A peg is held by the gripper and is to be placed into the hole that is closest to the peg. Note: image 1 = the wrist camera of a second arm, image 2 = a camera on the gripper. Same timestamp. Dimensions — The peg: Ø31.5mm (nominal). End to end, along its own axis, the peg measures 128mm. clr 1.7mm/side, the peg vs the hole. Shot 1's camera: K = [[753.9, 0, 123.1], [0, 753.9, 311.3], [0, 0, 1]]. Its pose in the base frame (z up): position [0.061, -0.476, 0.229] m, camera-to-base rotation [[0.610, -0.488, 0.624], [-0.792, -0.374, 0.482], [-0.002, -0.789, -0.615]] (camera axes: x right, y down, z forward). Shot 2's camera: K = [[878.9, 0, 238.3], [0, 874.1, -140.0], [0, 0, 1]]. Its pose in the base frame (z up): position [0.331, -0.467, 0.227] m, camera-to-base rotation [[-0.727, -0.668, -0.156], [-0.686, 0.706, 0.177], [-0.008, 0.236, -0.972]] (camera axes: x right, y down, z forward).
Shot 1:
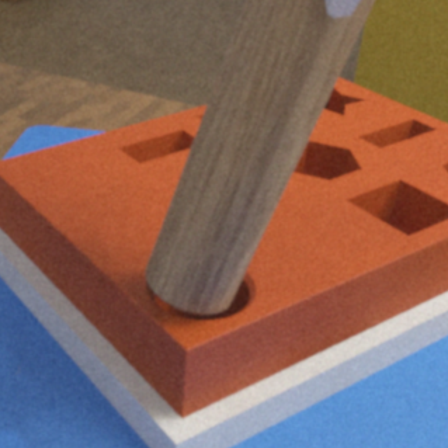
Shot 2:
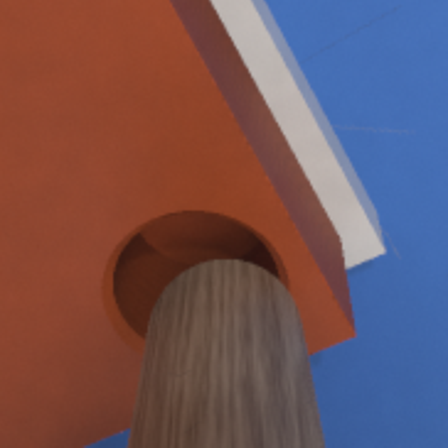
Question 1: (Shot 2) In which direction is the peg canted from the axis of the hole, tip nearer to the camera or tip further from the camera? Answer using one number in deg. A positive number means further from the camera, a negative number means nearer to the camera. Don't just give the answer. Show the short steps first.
If it were straight, the peg would be seen about 42° from end-on
It's seen about 26° from end-on
Its tail end leans 42 - 26 = 16° nearer to the camera, so its tip points further from the camera
=> 16
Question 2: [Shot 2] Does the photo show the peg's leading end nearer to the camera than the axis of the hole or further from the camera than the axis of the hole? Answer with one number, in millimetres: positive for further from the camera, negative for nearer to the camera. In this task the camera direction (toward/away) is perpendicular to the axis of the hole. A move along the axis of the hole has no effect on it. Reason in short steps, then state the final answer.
Shot 2: tip at (225, 333), hole at (195, 292)
Shot 1: tip at (186, 288), hole at (201, 286)
Let g be the gap along the axis, d the offset away from shot 2's camera, and s the offset to the right in shot 2
s ≈ 6.5 mm
In shot 2 it looks 7.0 mm out along the axis: 0.64 g + 0.77 d - 0.02 s = 7.0
In shot 1 it looks -1.1 mm out along the axis: 0.81 g - 0.1 d - 0.58 s = -1.1
Solving: g = 4.0 mm, d = 5.9 mm
=> 5.9
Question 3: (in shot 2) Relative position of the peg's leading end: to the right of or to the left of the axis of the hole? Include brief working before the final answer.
Tip at (225, 333), hole at (195, 292)
Gap along the axis ≈ 4.0 mm
Pushed straight in, it lands at (225, 318)
Its miss has a component of 31.4 px to the right
Scale that way ≈ 4.82 px/mm
Offset = 31.4 / 4.82 = 6.5 mm
=> right
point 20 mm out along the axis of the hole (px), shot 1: (204, 238)
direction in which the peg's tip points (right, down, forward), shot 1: [-0.28, 0.76, 0.59]
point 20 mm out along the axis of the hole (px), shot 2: (189, 369)
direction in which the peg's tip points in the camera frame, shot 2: [-0.02, 0.05, 1.00]
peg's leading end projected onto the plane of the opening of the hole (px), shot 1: (186, 297)
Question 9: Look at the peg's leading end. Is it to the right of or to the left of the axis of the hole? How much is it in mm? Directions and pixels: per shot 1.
4.9 mm left
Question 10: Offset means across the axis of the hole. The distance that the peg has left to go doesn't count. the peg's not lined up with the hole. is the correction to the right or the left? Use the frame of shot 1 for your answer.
to the right
